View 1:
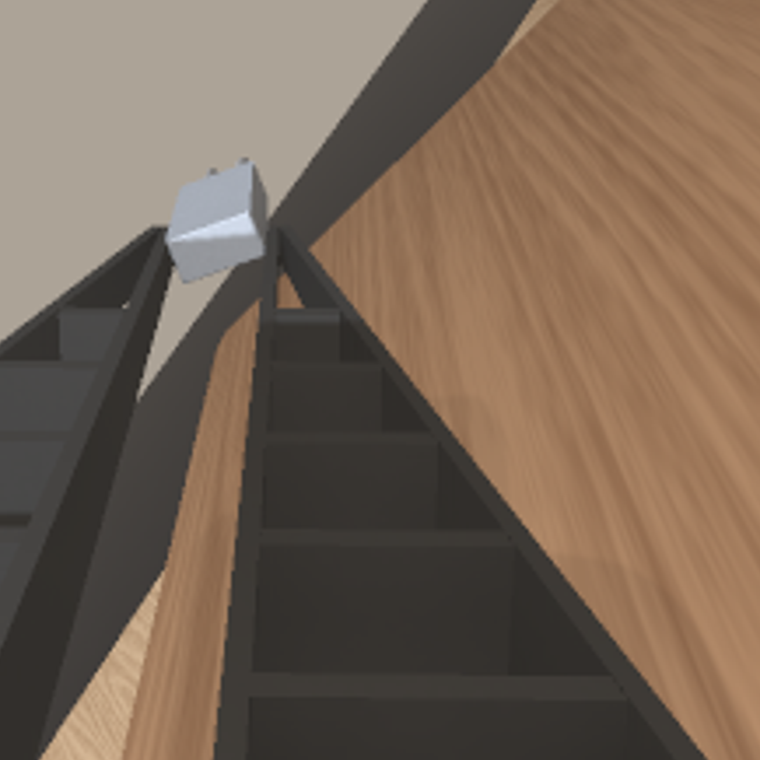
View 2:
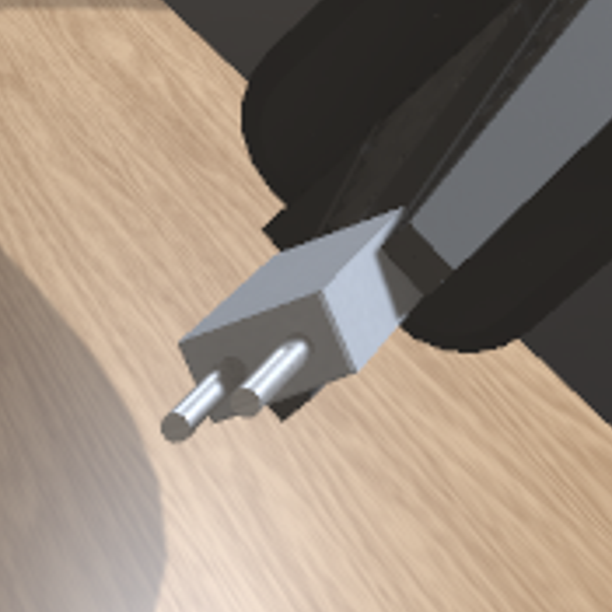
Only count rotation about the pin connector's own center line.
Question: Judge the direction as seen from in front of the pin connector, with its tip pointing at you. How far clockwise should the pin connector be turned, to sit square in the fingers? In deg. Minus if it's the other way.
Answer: -20
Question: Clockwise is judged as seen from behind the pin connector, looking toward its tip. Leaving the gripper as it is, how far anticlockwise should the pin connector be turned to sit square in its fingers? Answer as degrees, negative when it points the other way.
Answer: -20
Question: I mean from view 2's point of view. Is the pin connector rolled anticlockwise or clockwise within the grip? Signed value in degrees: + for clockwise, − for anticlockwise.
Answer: 20
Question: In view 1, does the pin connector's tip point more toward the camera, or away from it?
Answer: Away
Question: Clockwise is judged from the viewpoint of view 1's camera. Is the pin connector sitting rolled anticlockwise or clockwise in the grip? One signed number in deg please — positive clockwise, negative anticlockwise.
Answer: -20
